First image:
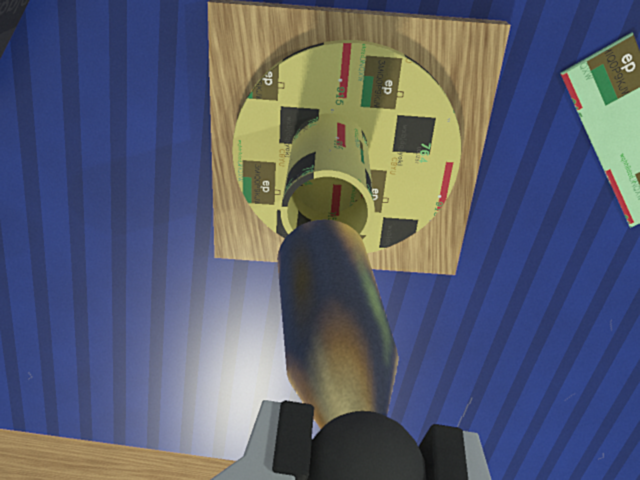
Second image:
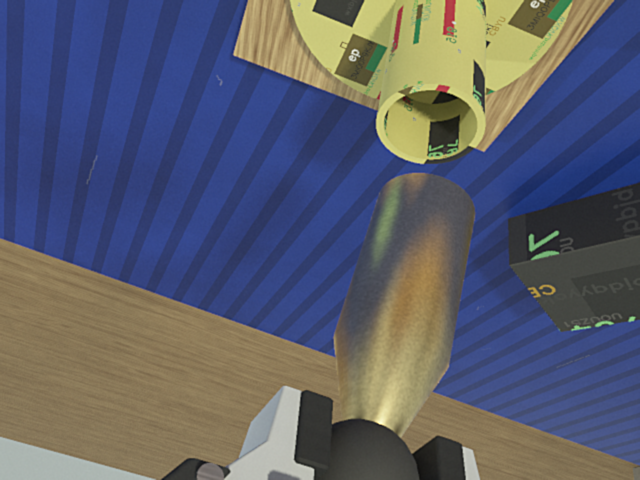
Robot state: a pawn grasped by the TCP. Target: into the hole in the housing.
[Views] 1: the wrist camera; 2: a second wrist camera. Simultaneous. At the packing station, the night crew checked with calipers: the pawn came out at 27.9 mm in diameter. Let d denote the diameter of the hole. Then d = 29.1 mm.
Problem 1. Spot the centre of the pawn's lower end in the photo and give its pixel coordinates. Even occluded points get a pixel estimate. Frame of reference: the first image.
[321, 257]

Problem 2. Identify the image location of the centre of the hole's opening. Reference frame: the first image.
[327, 213]

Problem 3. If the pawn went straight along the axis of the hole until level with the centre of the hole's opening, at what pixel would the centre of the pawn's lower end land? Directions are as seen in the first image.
[323, 209]

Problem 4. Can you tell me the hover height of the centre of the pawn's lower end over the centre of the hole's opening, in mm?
31.5 mm

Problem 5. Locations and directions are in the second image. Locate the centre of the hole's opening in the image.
[429, 126]

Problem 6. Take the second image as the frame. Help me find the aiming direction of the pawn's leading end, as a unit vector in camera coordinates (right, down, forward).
[0.28, -0.74, 0.61]

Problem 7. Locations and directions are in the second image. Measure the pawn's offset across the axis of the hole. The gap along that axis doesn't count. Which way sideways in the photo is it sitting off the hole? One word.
right

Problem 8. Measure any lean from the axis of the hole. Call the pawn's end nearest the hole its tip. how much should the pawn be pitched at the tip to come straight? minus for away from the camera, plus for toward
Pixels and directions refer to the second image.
+4°

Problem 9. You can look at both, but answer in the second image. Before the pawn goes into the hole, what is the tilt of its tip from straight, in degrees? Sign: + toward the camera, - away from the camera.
-4°

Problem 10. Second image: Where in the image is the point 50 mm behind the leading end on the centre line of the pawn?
[388, 358]

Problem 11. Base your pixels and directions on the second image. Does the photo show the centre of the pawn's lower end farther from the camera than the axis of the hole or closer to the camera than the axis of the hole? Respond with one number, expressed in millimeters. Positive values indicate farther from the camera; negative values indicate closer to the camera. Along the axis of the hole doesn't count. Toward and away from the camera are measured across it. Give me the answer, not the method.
1.8

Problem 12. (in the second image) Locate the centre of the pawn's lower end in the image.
[425, 208]

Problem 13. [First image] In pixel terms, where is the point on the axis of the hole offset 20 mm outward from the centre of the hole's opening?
[326, 242]

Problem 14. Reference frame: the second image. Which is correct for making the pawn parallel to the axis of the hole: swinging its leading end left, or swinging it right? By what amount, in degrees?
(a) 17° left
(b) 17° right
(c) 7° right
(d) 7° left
d

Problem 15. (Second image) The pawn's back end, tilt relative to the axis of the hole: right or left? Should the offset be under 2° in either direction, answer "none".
Left

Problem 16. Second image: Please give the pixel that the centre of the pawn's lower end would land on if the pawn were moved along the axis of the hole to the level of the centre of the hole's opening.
[431, 131]
